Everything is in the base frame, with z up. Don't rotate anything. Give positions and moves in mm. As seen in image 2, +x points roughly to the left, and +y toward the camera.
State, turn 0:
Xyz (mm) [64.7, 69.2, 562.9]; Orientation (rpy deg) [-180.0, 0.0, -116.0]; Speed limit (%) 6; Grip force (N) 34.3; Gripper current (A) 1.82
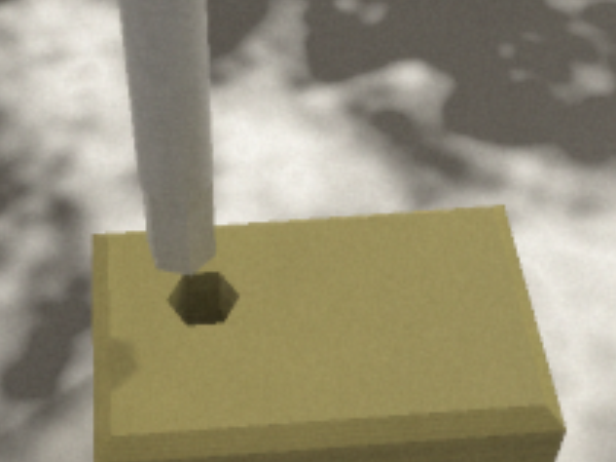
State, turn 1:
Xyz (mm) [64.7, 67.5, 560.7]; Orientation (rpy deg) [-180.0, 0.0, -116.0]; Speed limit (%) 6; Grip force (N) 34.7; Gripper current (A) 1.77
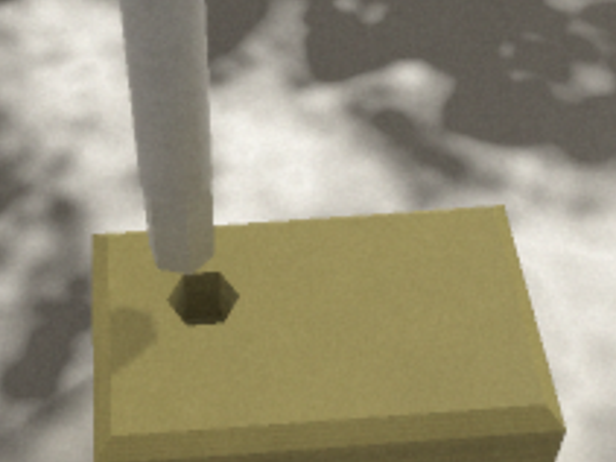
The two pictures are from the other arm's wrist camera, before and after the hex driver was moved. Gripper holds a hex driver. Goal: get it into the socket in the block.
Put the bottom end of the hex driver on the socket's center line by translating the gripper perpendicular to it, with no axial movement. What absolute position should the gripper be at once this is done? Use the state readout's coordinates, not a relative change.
[63.1, 68.3, 560.7]
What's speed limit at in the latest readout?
6%
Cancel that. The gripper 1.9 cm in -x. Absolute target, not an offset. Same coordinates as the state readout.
[45.7, 67.5, 560.7]
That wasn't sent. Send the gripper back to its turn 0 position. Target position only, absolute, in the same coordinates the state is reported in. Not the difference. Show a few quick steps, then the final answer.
Now at [64.7, 67.5, 560.7]
Move by [0.0, 1.7, 2.2]
x: 64.7 + 0.0 = 64.7
y: 67.5 + 1.7 = 69.2
z: 560.7 + 2.2 = 562.9
Answer: [64.7, 69.2, 562.9]
